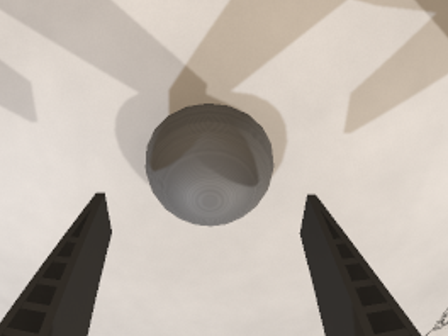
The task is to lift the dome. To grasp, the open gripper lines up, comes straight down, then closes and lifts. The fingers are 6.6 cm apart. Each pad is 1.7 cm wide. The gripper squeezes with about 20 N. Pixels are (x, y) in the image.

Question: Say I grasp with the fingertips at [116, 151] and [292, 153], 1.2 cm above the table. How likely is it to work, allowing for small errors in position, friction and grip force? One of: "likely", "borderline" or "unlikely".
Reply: borderline
